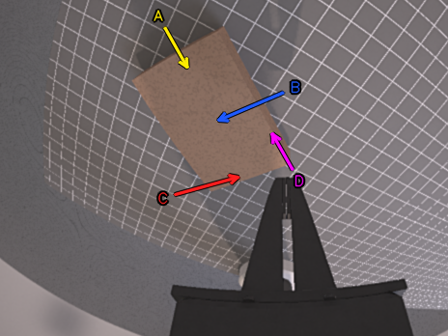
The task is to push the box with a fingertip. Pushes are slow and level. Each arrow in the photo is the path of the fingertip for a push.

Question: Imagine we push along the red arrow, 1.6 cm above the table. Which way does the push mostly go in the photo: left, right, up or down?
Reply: right

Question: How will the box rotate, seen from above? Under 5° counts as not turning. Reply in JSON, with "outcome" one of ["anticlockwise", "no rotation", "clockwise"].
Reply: {"outcome": "anticlockwise"}
